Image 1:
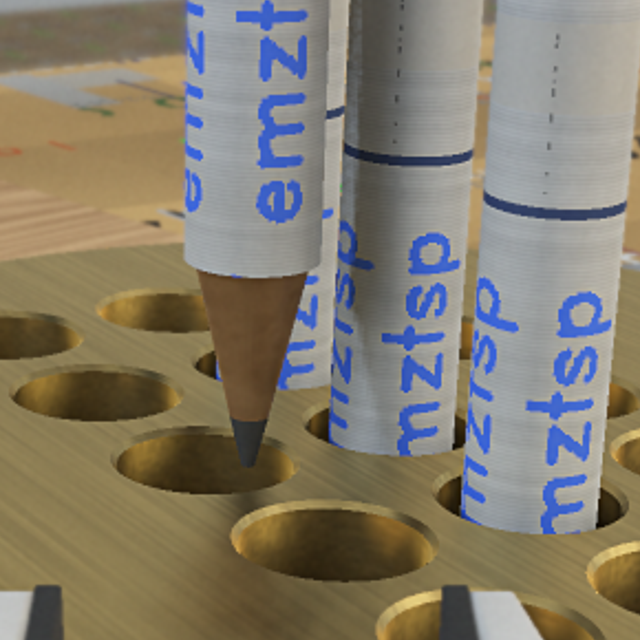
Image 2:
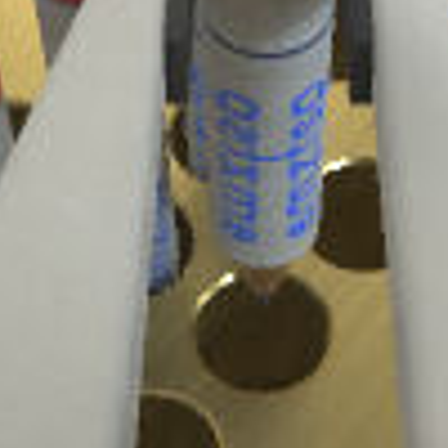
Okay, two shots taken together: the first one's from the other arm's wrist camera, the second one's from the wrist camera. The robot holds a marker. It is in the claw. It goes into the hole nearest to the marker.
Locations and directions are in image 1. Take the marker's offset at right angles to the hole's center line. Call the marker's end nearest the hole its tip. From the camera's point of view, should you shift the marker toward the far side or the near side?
The far side

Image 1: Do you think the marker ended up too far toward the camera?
Yes
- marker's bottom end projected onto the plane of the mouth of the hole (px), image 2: (263, 300)
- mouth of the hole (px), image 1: (205, 458)
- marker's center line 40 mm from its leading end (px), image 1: (257, 35)
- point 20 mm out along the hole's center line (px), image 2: (261, 251)
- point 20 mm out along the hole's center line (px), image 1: (211, 252)
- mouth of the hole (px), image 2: (262, 330)
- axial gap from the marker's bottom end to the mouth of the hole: 0.2 mm

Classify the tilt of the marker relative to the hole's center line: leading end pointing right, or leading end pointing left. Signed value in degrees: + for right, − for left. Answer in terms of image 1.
1
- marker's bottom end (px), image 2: (263, 300)
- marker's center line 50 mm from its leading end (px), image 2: (266, 65)
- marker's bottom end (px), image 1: (248, 464)
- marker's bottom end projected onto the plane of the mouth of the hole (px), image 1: (247, 466)
